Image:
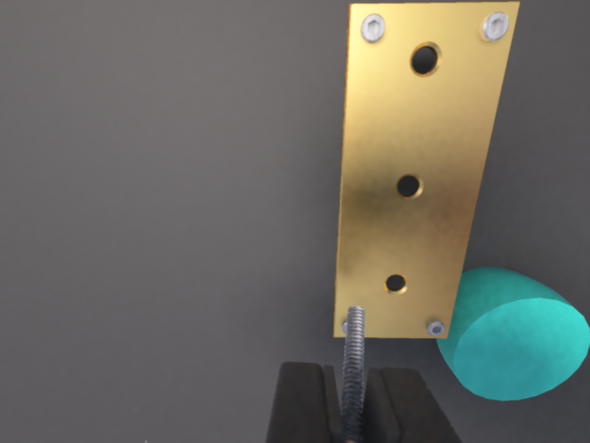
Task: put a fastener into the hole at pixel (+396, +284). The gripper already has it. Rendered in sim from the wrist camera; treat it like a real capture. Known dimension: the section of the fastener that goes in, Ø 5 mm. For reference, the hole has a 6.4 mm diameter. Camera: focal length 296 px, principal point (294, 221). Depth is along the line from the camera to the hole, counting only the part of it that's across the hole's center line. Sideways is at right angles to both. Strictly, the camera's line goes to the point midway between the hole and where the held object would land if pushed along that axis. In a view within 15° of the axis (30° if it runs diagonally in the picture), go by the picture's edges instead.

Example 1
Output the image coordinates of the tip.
(356, 310)
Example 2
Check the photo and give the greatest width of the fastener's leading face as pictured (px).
17 px
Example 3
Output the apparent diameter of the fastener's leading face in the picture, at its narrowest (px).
11 px
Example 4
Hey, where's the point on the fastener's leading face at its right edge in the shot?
(364, 309)
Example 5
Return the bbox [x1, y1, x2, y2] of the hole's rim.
[386, 275, 406, 292]
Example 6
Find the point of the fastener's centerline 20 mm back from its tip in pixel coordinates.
(352, 378)
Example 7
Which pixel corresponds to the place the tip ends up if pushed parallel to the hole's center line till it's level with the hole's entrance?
(350, 290)
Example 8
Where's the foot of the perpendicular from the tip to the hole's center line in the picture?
(407, 304)
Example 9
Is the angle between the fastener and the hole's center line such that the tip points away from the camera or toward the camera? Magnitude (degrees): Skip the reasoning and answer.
Toward, 9°
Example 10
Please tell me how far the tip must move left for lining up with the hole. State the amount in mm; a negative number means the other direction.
-14
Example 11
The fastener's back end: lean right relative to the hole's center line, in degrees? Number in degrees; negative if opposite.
-16
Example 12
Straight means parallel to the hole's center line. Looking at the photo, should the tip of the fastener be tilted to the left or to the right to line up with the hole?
To the left.
